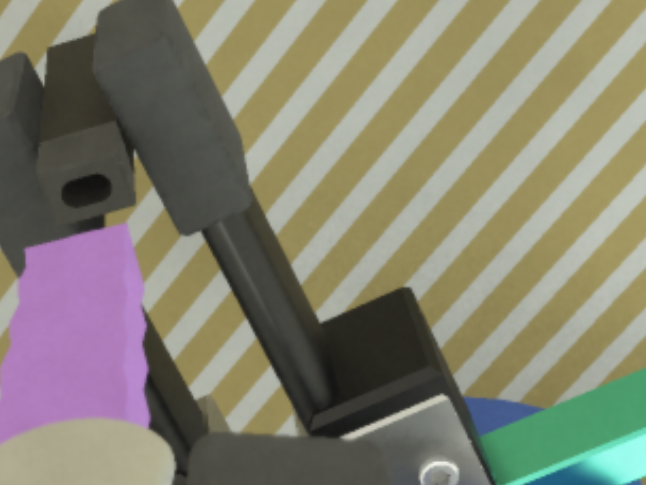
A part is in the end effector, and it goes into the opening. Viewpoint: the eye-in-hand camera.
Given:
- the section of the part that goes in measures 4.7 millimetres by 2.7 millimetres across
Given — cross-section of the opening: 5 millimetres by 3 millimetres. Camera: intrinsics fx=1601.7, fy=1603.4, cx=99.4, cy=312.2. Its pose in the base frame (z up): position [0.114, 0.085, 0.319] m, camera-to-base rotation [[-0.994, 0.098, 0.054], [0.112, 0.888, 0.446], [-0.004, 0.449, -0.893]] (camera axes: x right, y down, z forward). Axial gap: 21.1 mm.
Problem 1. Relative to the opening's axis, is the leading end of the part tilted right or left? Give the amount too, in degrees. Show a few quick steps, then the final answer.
Leading end at x=86, y=247
30 mm back along its center line: x=76, y=376
If it were straight, that would be at x=82, y=449
The difference has a component of 7.7 px left
At about 15.21 px/mm, that's 7.7 / 15.21 = 0.5 mm
Its tail end leans asin(0.5 / 30) = 1° that way, so its leading end points right
=> 1° right
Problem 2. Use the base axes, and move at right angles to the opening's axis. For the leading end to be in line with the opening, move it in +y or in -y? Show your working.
Move right ≈ -0.1 mm, along [-0.99, 0.13, 0.00]
Move away from the camera ≈ 4.5 mm, along [0.13, 0.99, -0.04]
y: -0.1 × 0.13 + 4.5 × 0.99 = 4.4 mm
=> +y
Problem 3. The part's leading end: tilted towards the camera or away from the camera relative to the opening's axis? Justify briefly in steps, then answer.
If it were straight, the part would be seen about 27° from end-on
It's seen about 16° from end-on
Its tail end leans 27 - 16 = 11° towards the camera, so its leading end points away from the camera
=> Away
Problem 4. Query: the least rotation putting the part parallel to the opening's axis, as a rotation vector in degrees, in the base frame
[-10, 0, 0]
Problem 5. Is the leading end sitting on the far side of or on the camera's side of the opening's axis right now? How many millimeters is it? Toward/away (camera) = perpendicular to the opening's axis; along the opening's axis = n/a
4.5 mm to the camera's side
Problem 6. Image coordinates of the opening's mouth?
x=86, y=191
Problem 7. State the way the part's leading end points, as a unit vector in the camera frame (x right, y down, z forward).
[0.01, -0.32, 0.95]
